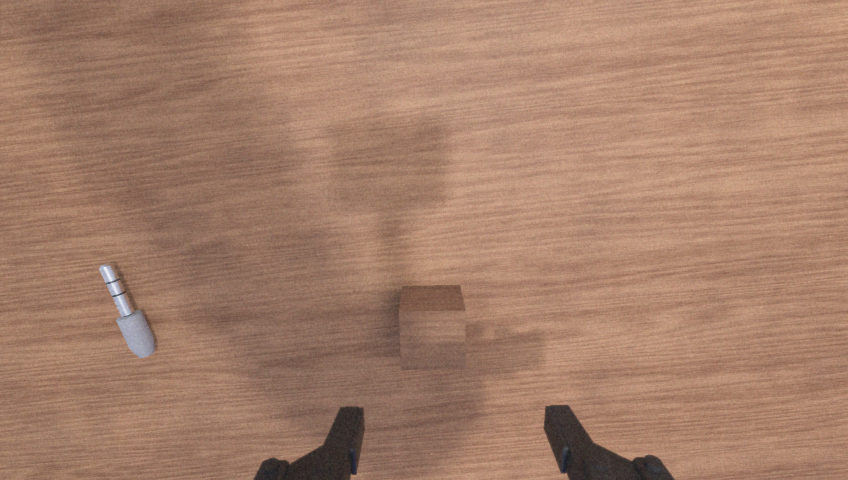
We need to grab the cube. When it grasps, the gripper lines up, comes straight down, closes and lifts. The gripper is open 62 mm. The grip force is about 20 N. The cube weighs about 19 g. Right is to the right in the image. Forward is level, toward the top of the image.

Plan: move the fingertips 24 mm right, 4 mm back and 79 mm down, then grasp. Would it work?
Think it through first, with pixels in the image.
Open fingertips: (430, 321) and (547, 320)
Their height above the table: 12 mm
Way in: a finger hits the cube at (428, 347).
Answer: No.

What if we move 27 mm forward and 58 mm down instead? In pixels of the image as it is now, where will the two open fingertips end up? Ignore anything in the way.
(379, 281) and (513, 280)
